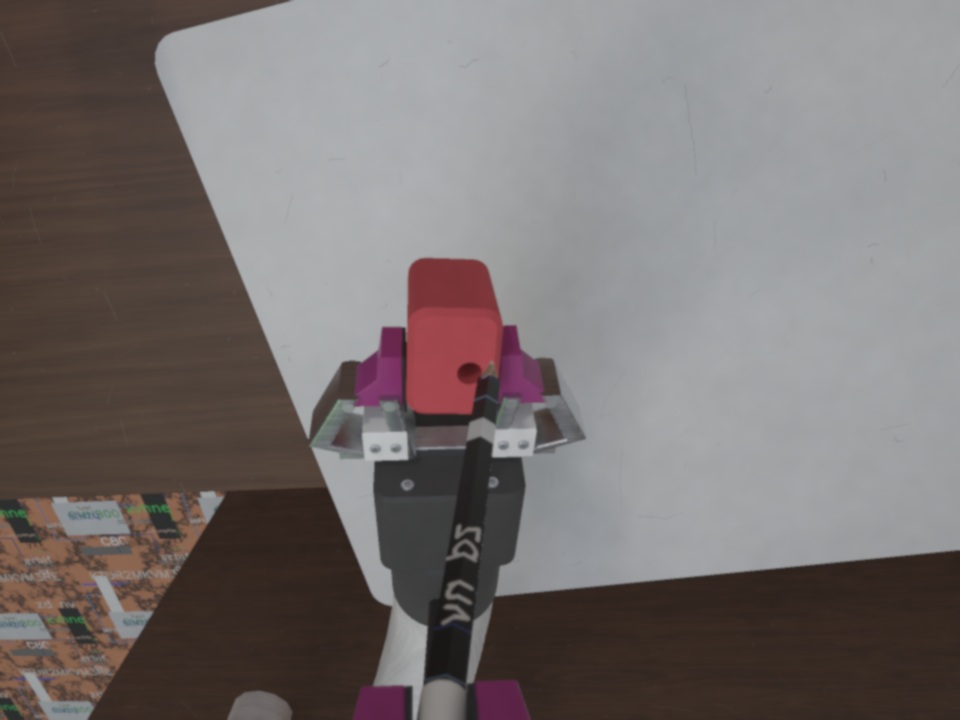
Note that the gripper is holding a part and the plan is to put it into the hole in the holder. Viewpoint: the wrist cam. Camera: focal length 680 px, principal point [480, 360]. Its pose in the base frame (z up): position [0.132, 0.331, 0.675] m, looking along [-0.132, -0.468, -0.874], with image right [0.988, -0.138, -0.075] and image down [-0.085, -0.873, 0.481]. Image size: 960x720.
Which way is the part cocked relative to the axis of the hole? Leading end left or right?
Right
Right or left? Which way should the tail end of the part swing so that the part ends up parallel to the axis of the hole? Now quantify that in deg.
Right, 10°
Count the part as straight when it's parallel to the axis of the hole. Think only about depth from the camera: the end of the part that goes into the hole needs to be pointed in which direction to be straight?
Toward the camera
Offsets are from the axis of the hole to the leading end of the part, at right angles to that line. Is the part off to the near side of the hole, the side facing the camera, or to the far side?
near
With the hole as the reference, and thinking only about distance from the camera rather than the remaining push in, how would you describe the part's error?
Closer to the camera than the target
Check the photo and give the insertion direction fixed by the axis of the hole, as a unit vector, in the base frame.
[-0.16, 0.04, -0.99]
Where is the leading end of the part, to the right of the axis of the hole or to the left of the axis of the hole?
Right
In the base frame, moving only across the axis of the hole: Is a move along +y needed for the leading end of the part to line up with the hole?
No
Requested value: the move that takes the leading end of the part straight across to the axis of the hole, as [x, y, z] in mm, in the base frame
[-7.9, -6.1, 1.0]
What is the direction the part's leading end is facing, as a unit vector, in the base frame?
[0.01, 0.00, -1.00]
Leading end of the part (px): [491, 362]
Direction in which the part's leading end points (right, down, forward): [0.08, -0.48, 0.87]
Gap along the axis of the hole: 5 mm
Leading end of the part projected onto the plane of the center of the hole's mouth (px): [490, 354]
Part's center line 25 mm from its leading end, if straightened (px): [500, 403]
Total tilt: 10°
